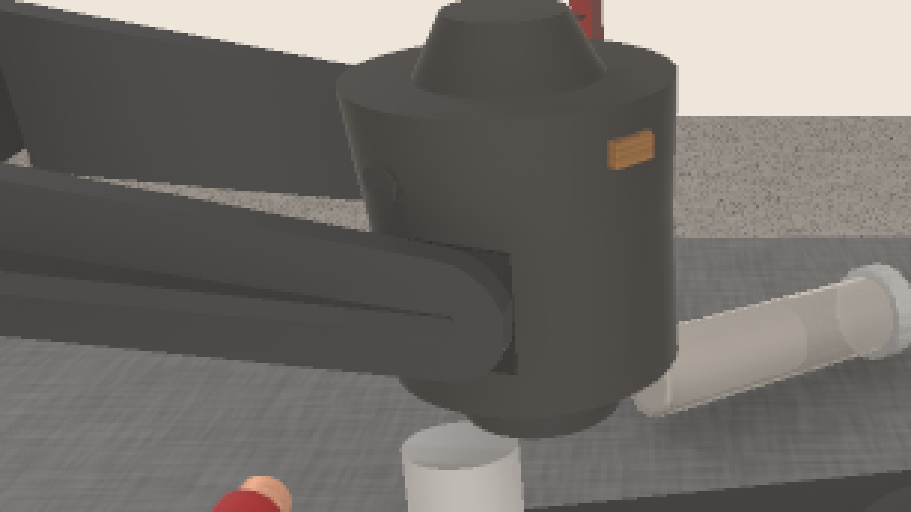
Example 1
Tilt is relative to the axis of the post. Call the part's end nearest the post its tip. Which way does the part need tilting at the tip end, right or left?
Left

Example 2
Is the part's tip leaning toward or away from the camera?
It's leaning away from the camera.

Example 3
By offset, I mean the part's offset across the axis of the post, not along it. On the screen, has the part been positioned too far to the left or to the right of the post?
It has been positioned too far to the right.

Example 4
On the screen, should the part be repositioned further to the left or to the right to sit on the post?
It should be repositioned further to the left.
